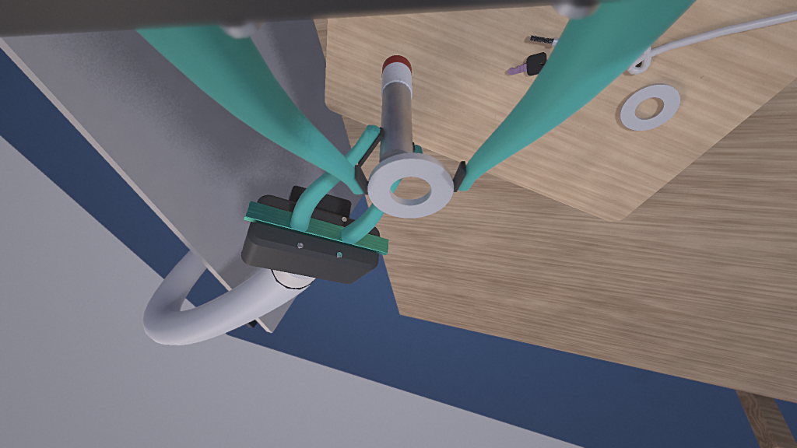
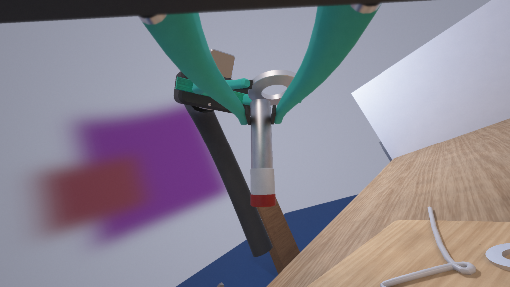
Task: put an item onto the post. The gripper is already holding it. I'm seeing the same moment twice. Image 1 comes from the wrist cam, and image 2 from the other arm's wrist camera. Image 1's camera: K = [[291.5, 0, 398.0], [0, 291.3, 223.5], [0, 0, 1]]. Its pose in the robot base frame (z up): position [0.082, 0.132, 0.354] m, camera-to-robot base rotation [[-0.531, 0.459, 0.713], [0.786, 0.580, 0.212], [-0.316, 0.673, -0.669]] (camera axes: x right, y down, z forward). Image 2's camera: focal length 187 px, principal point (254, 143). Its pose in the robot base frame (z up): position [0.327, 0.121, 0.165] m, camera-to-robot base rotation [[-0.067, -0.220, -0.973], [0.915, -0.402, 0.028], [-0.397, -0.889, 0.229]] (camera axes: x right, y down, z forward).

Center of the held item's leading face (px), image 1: (410, 185)
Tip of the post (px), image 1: (396, 161)
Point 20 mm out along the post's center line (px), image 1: (396, 192)
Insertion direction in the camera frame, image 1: [0.00, -0.85, 0.53]
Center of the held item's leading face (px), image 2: (275, 92)
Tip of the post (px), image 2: (260, 103)
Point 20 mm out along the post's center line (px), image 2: (259, 82)
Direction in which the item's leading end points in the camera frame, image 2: [0.07, 0.96, -0.28]
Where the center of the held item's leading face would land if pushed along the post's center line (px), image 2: (275, 99)
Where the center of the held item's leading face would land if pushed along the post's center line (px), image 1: (410, 176)
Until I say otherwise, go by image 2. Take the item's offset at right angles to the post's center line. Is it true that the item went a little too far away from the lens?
No
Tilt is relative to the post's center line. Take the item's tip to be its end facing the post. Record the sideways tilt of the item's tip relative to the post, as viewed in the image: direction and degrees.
Right, 3°
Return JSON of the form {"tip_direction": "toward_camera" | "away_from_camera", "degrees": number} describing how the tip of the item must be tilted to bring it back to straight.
{"tip_direction": "away_from_camera", "degrees": 4}
